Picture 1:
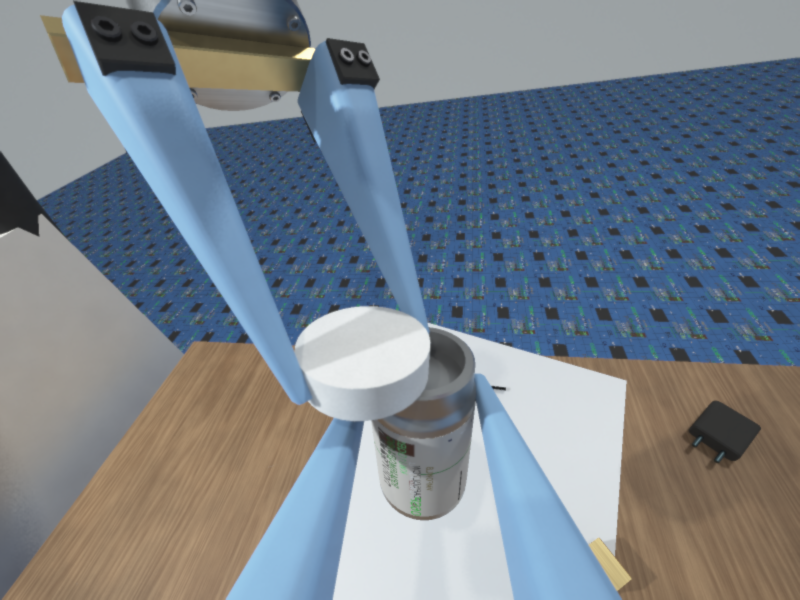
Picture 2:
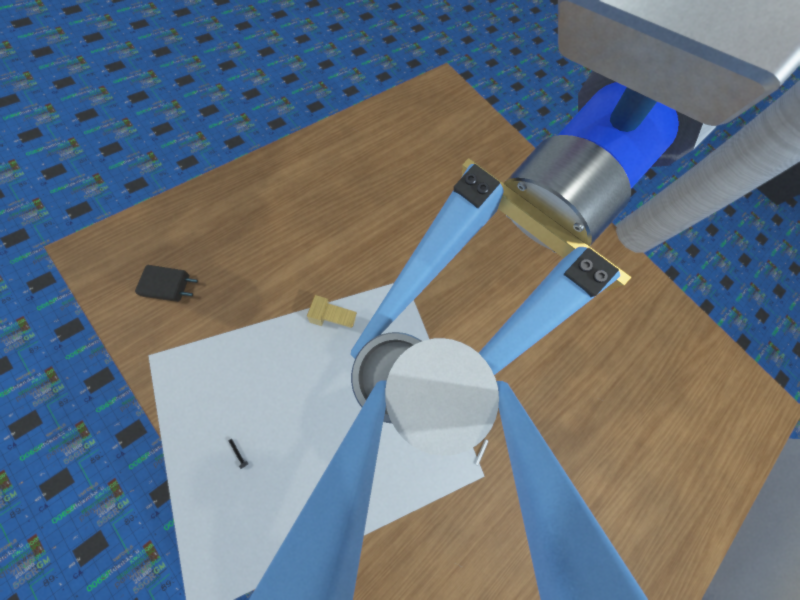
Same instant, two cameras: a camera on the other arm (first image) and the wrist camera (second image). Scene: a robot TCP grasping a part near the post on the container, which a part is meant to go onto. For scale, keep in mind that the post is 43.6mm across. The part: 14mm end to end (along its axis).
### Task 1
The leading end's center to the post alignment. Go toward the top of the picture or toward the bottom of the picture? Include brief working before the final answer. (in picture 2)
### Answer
Leading end at [441, 393], post at [394, 376]
Gap along the axis ≈ 1.4 mm
Pushed straight on, it lands at [440, 393]
Its miss has a component of 16.8 px toward the bottom of the picture
Scale that way ≈ 2.15 px/mm
Offset = 16.8 / 2.15 = 7.8 mm
Answer: up
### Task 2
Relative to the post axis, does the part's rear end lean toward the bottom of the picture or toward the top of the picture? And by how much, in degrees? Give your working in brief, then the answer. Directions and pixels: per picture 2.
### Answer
Leading end at [441, 393]
10 mm back along its center line: [440, 394]
If it were straight, that would be at [442, 394]
The difference has a component of 0.1 px toward the top of the picture
At about 2.36 px/mm, that's 0.1 / 2.36 = 0.0 mm
Its rear end leans asin(0.0 / 10) = 0° that way
Answer: 0°
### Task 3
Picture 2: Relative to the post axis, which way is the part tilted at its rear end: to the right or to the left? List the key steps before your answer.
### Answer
Leading end at [441, 393]
10 mm back along its center line: [440, 394]
If it were straight, that would be at [442, 394]
The difference has a component of 1.3 px to the left
At about 2.28 px/mm, that's 1.3 / 2.28 = 0.6 mm
Its rear end leans asin(0.6 / 10) = 3° that way, so its leading end points to the right
Answer: left
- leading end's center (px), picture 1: [365, 370]
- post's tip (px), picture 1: [420, 357]
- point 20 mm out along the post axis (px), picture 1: [420, 316]
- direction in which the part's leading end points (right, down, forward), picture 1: [0.00, 0.87, 0.49]
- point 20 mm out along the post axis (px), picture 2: [390, 376]
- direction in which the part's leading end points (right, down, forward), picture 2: [0.13, 0.24, 0.96]
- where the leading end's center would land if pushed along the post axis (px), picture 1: [365, 373]
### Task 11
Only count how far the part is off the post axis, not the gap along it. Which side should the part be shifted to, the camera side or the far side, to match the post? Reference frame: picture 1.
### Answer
The far side, 6.9 mm.
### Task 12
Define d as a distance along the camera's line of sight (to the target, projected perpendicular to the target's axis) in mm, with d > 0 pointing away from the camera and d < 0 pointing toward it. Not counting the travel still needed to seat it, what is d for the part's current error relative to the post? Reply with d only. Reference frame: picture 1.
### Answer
-6.9
